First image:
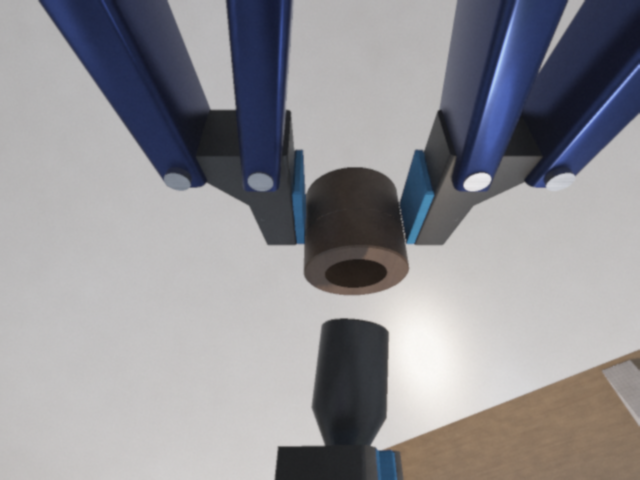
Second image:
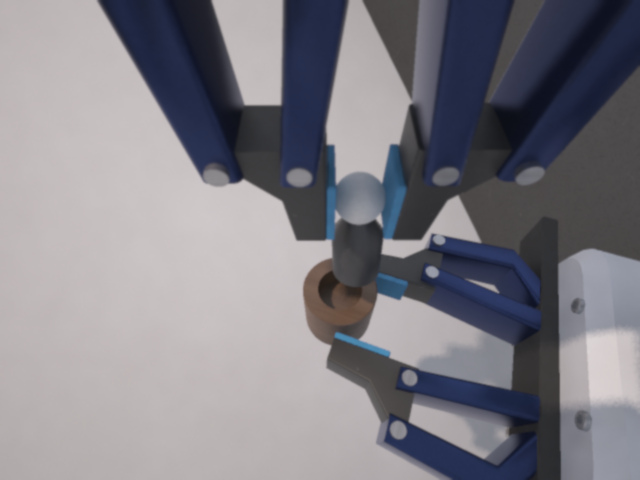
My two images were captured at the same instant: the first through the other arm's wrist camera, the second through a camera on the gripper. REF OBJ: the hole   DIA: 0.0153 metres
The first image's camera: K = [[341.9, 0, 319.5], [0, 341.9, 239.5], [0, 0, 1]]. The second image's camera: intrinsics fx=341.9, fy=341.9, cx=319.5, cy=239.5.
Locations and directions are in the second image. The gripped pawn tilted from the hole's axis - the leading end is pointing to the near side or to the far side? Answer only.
near side
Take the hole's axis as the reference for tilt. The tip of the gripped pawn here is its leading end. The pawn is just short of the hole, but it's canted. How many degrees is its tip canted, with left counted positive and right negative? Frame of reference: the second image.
-3°
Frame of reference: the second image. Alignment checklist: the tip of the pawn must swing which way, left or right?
left
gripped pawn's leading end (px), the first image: (355,327)
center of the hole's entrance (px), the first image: (355,274)
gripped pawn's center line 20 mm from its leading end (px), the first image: (346,435)
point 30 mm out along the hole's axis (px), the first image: (364,409)
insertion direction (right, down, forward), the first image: [0.00, -0.84, 0.55]
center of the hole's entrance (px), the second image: (340,288)
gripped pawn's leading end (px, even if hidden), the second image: (355,268)
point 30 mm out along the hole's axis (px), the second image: (344,241)
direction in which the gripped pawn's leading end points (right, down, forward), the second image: [0.05, 0.67, 0.74]
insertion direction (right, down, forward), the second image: [0.01, 0.55, 0.84]
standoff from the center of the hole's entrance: 15 mm
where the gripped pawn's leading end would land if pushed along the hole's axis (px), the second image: (352,289)
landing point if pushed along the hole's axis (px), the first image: (351,266)
